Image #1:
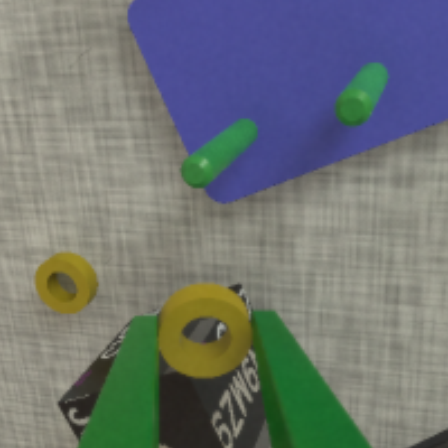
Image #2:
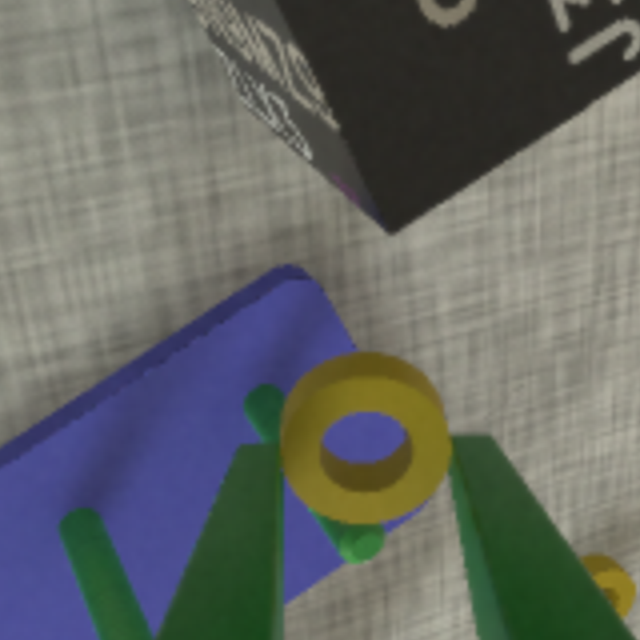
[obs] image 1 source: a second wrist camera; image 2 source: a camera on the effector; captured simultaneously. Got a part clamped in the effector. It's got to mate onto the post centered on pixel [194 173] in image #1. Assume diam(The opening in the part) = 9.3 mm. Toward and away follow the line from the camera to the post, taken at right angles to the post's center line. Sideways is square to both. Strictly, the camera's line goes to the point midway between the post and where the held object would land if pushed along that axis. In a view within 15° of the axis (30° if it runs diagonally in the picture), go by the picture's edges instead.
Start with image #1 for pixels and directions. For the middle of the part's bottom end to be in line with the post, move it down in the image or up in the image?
up
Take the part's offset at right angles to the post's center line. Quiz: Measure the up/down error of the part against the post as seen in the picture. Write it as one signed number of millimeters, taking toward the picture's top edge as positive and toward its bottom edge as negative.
-25.0 mm
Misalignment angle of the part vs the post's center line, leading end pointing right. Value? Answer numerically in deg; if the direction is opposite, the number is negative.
-20.7
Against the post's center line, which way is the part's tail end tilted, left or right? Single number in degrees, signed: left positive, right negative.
-20.7
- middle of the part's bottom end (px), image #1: (203, 322)
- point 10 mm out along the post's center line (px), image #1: (176, 189)
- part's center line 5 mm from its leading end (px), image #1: (205, 336)
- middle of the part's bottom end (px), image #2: (363, 423)
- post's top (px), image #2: (366, 547)
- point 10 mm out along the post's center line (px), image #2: (402, 597)
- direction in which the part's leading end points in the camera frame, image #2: [-0.08, -0.47, 0.88]
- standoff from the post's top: 10.4 mm
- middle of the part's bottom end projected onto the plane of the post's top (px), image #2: (325, 377)
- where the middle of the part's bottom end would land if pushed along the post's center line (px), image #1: (219, 298)
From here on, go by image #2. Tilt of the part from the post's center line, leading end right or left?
right
